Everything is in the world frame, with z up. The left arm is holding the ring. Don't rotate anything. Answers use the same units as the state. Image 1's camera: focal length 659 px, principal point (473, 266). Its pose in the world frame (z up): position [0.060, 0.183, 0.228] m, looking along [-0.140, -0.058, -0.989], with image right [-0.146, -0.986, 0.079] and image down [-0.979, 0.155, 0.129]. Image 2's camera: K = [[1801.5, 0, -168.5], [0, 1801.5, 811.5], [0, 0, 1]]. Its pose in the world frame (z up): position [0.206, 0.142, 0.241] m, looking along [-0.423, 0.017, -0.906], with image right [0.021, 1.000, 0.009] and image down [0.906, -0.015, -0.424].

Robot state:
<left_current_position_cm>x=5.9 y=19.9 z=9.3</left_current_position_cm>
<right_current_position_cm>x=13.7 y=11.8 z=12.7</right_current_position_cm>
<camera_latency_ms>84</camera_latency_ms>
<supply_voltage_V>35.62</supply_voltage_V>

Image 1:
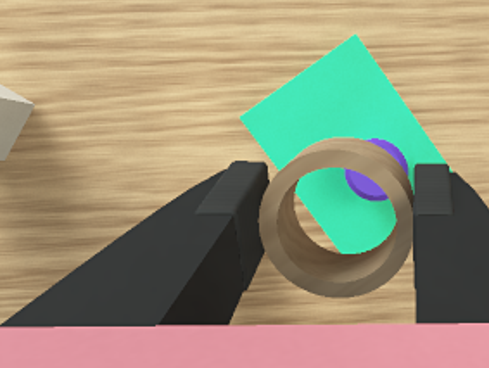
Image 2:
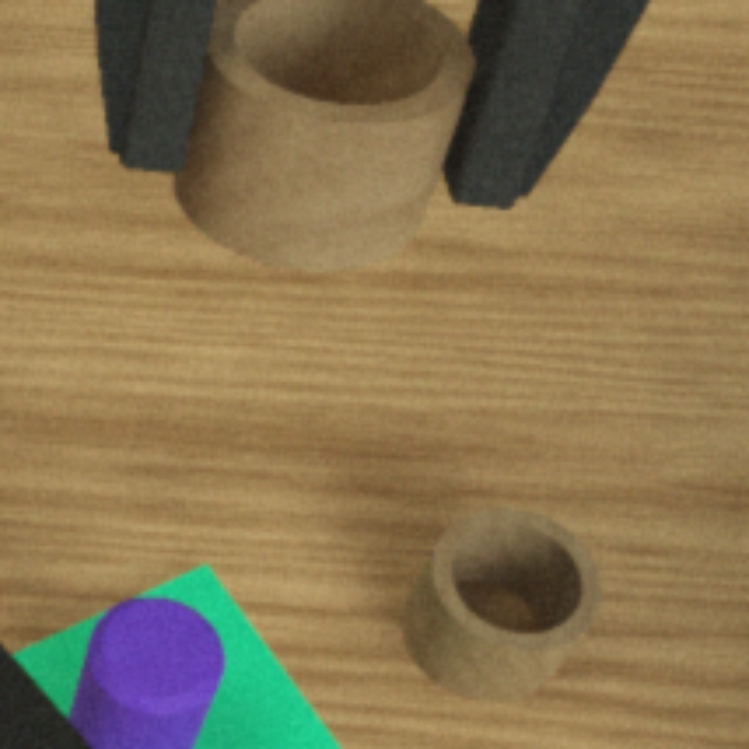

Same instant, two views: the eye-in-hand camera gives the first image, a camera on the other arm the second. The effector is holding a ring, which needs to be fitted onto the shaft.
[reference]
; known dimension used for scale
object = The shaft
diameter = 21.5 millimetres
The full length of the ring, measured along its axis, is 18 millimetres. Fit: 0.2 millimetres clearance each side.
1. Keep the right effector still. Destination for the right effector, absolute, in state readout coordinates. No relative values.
x=13.7 y=11.8 z=12.7
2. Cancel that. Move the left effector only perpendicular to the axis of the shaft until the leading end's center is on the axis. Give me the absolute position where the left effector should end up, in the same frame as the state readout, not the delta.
x=6.7 y=19.8 z=9.3
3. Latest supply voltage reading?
35.62 V
